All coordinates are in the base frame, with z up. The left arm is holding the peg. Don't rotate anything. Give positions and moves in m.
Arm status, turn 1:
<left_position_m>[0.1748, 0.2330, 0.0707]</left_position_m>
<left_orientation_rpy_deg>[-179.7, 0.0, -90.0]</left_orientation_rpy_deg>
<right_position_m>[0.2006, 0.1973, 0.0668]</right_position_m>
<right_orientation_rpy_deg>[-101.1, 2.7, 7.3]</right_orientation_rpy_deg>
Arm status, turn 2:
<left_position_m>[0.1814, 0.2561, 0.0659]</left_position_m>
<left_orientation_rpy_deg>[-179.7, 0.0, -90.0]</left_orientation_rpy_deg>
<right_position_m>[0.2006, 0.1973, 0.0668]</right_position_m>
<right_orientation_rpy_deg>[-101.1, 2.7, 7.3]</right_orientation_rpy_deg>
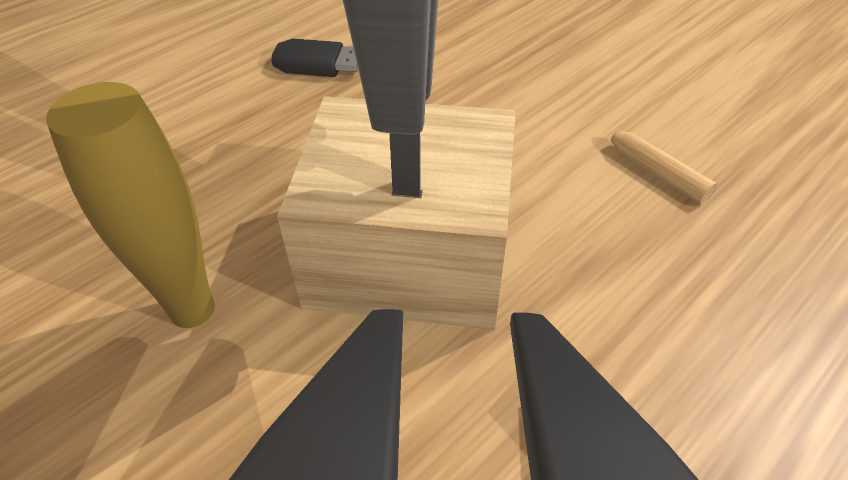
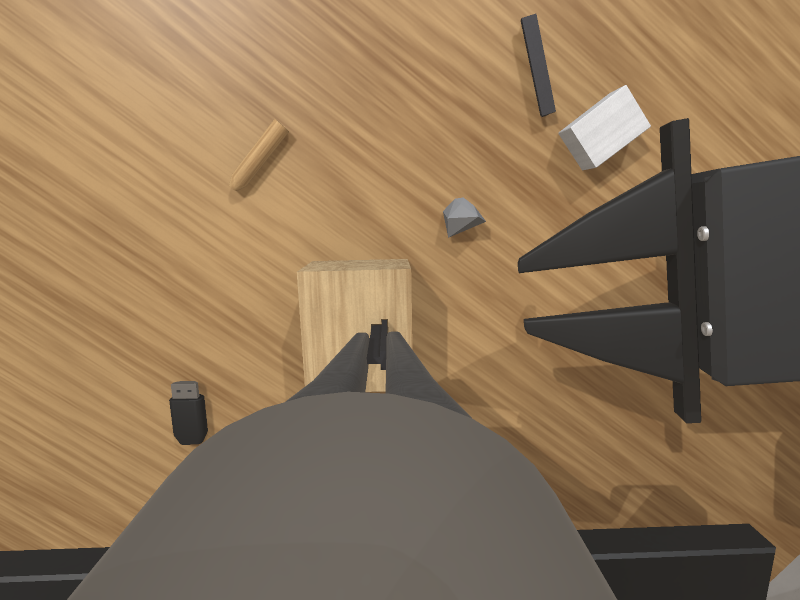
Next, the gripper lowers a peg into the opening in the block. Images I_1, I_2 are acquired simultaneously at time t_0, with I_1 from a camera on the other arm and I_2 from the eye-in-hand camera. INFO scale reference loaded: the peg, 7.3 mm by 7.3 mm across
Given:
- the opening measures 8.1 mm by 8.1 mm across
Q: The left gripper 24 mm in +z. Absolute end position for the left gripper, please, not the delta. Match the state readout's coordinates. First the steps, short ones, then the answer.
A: Now at [0.1814, 0.2561, 0.0659]
Move by [0.0000, 0.0000, 0.0240]
x: 0.1814 + 0.0000 = 0.1814
y: 0.2561 + 0.0000 = 0.2561
z: 0.0659 + 0.0240 = 0.0899
Answer: [0.1814, 0.2561, 0.0899]
